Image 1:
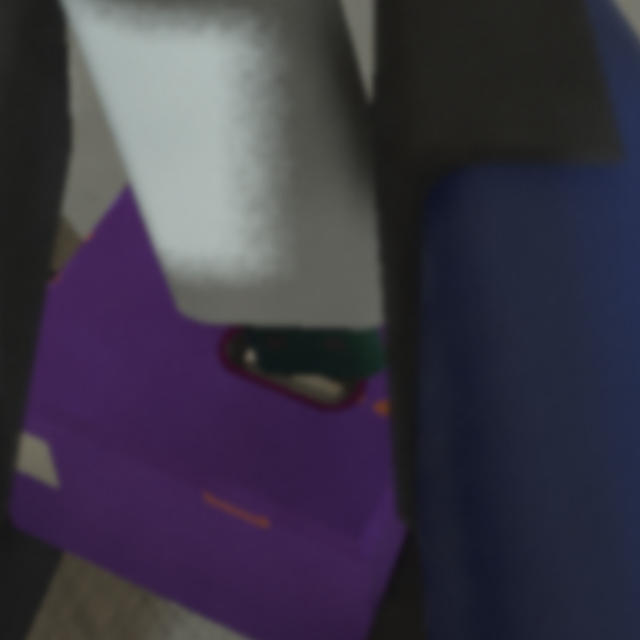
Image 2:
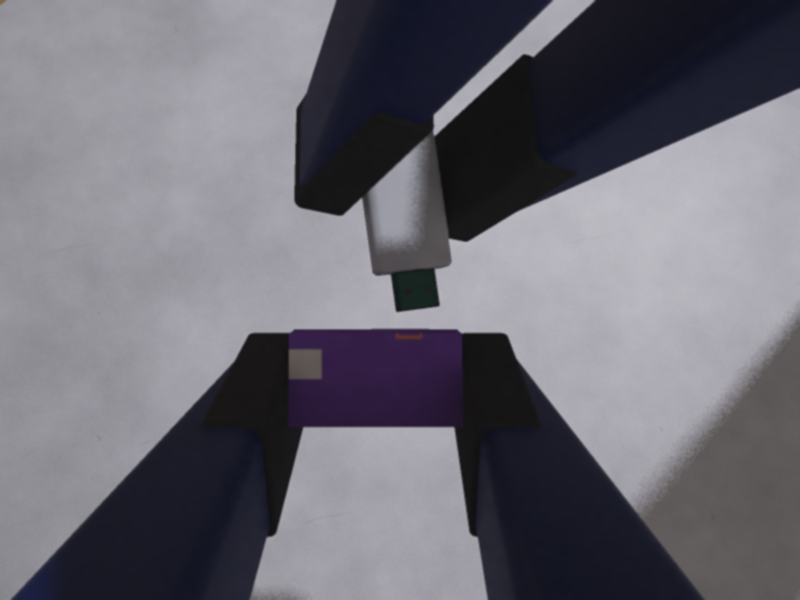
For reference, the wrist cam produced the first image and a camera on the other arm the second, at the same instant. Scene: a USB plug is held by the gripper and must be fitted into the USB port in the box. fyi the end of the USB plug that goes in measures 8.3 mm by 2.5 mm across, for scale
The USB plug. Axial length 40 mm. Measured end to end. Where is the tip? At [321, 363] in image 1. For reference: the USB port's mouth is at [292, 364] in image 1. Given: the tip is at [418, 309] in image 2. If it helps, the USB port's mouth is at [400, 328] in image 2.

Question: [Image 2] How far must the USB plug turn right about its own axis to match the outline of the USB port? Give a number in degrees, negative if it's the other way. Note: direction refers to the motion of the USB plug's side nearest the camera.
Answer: -16

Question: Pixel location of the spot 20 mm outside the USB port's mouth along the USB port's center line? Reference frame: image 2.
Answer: [400, 218]

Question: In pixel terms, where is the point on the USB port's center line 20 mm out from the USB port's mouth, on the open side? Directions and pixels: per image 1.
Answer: [257, 143]

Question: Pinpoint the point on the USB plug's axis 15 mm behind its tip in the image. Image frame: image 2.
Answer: [406, 226]

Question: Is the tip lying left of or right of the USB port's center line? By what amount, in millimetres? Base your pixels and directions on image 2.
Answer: 3 mm right

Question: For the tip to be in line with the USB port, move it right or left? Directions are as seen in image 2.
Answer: Left

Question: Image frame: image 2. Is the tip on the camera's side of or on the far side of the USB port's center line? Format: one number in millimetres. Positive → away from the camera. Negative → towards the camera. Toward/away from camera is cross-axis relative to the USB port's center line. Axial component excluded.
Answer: -1

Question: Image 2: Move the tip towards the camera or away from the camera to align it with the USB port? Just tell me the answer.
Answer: Away

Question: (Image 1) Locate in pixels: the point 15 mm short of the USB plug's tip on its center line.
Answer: [264, 188]

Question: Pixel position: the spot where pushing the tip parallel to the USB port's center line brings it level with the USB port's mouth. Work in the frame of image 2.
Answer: [418, 328]

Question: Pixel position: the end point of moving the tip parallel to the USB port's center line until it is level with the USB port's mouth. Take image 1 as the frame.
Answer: [327, 398]

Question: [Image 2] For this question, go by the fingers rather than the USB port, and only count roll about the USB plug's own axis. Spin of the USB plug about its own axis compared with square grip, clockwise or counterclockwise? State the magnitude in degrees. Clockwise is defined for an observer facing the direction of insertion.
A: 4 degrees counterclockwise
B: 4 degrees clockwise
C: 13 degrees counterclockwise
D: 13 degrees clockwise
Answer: D

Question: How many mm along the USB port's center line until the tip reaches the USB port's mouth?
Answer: 3 mm

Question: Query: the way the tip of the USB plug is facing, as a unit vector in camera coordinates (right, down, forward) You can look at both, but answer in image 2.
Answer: [0.14, 0.99, -0.03]

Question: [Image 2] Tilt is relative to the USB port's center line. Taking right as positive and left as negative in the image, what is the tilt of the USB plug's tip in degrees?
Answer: 8°

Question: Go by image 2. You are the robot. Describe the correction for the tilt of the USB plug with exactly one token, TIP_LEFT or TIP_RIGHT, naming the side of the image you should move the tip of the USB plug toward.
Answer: TIP_LEFT

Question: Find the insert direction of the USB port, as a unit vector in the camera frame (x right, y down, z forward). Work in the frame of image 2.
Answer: [0.00, 1.00, -0.05]

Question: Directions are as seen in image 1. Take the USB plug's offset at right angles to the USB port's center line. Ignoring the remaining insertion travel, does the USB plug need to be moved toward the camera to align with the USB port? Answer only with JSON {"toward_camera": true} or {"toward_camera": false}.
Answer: {"toward_camera": false}

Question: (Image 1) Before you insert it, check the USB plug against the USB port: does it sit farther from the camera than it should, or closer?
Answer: Closer
